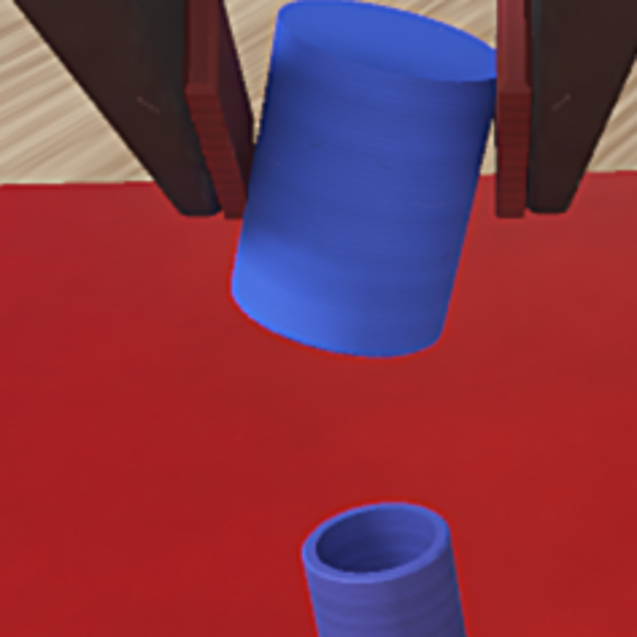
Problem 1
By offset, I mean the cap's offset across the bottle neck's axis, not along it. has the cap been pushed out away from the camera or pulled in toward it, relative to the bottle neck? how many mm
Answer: pulled in toward the camera, 1.2 mm

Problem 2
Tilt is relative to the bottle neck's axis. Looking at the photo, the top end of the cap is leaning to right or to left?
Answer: right

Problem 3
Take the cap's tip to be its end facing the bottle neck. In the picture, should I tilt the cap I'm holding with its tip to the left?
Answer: No

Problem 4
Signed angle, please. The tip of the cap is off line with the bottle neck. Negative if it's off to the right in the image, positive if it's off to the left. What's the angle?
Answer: 20°
